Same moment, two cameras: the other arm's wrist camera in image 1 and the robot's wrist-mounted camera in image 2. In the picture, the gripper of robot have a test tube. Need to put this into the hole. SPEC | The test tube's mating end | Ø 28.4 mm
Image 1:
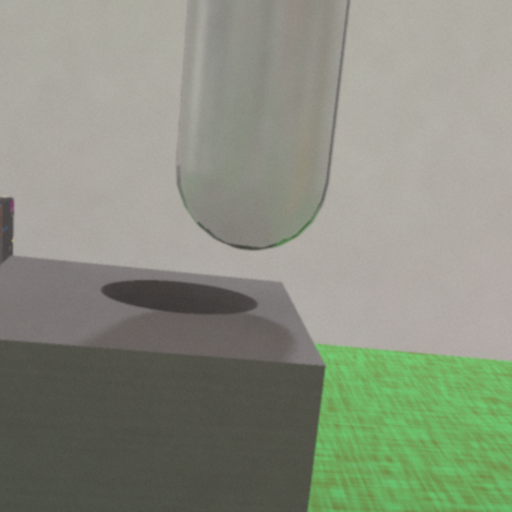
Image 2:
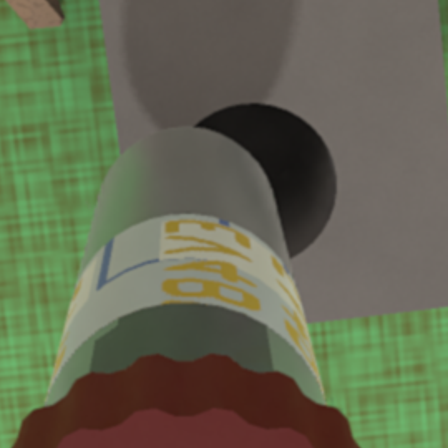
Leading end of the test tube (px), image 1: [246, 247]
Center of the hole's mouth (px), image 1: [180, 296]
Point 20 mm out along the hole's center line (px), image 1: [188, 190]
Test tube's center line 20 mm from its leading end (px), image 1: [256, 139]
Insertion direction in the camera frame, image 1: [-0.13, 0.95, 0.28]
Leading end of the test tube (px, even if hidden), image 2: [185, 195]
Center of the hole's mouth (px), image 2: [252, 186]
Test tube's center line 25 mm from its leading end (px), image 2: [185, 235]
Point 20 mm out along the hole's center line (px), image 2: [257, 215]
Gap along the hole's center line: 10.9 mm
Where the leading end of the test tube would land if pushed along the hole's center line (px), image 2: [185, 180]
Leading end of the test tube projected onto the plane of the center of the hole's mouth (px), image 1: [240, 304]

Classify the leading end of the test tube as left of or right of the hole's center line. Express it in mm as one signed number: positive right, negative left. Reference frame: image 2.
-11.6

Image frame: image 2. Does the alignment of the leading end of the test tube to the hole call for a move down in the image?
Yes

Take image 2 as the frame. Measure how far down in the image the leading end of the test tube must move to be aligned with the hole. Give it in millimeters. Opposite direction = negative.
+1.1
